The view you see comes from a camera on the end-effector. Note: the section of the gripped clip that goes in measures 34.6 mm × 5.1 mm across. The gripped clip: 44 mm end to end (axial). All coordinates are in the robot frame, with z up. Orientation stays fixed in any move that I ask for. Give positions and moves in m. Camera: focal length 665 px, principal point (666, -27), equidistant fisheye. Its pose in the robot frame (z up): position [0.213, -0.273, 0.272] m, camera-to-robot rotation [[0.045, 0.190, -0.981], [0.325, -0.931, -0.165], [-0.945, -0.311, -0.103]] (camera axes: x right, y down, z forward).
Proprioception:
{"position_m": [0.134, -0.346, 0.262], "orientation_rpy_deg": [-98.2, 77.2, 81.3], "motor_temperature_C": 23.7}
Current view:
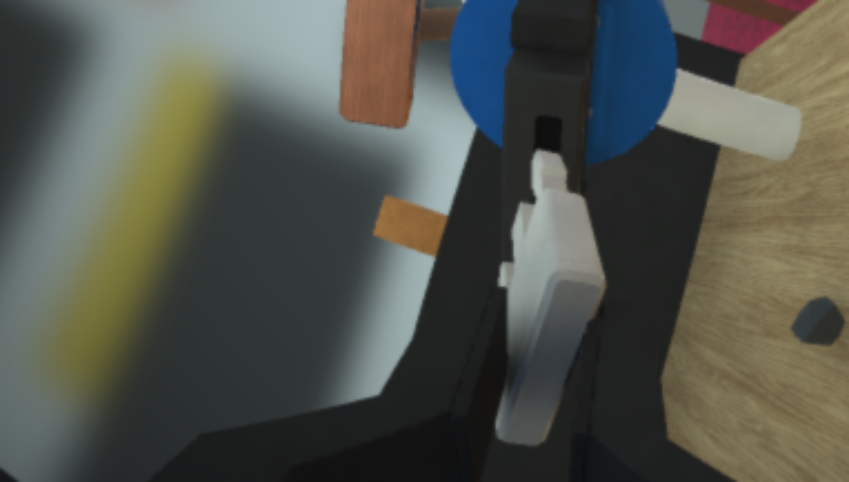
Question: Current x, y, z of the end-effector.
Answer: [0.134, -0.346, 0.262]
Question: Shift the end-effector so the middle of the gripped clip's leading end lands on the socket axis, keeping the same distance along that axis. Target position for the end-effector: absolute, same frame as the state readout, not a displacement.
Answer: [0.134, -0.352, 0.259]
